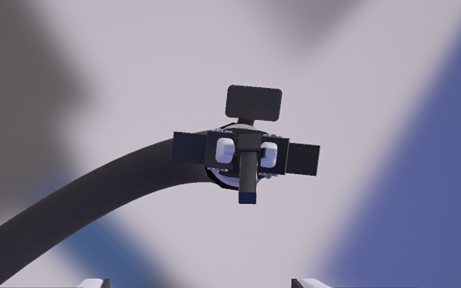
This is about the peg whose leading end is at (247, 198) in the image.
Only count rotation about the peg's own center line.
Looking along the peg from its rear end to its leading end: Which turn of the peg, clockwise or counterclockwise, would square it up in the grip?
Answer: counterclockwise
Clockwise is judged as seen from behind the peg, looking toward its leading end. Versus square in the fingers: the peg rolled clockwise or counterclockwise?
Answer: clockwise
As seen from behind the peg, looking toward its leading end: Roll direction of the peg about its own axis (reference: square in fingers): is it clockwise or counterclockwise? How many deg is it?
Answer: clockwise, 8°
